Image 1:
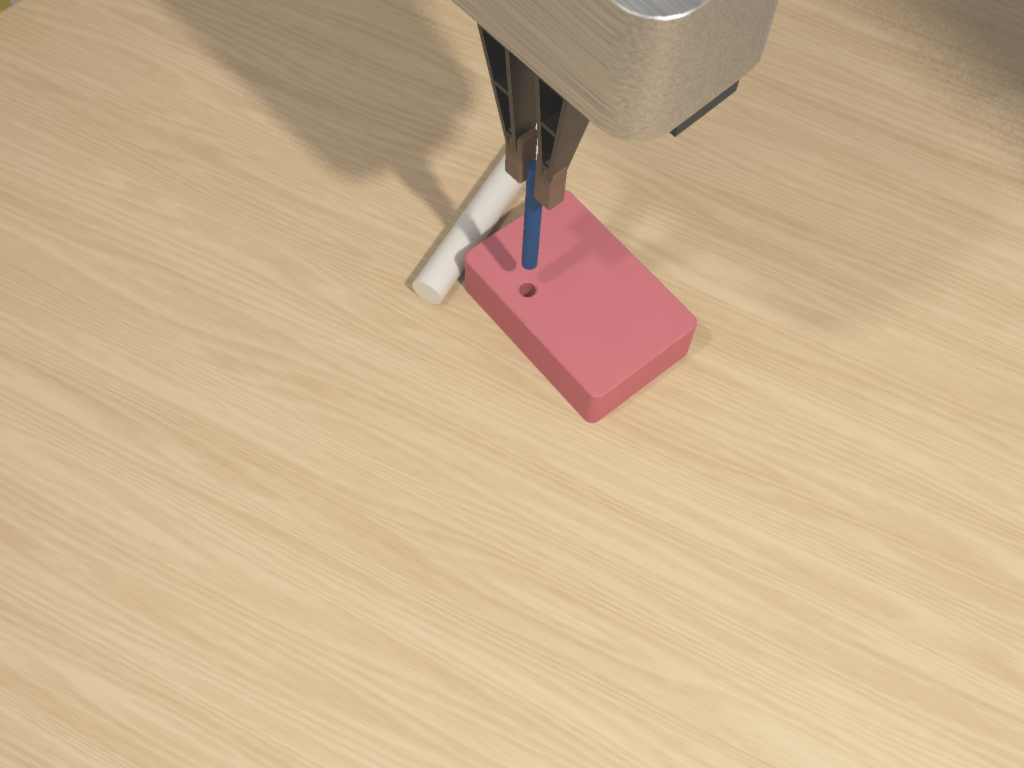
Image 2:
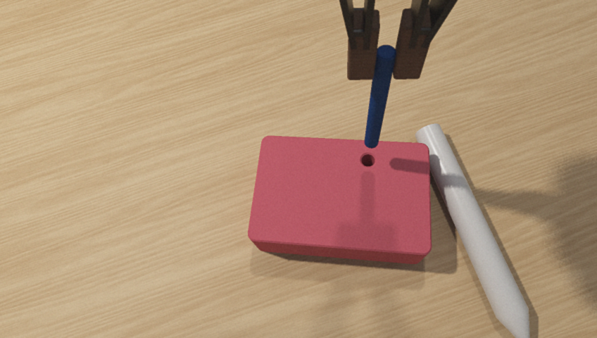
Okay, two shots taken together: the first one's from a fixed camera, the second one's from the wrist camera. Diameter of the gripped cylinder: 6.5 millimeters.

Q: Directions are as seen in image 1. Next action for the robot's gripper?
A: It's lined up and straight, so guide it straight in.
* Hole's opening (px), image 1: (527, 288)
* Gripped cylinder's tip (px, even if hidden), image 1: (529, 263)
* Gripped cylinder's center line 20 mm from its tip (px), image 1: (531, 235)
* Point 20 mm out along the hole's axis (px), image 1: (529, 262)
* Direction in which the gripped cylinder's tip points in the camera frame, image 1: [-0.03, 0.45, 0.89]
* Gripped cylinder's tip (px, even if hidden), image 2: (371, 142)
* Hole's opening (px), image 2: (368, 159)
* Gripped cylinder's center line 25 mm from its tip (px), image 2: (375, 114)
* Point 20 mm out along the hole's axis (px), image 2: (371, 141)
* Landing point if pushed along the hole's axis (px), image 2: (368, 159)
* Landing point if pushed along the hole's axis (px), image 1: (527, 288)
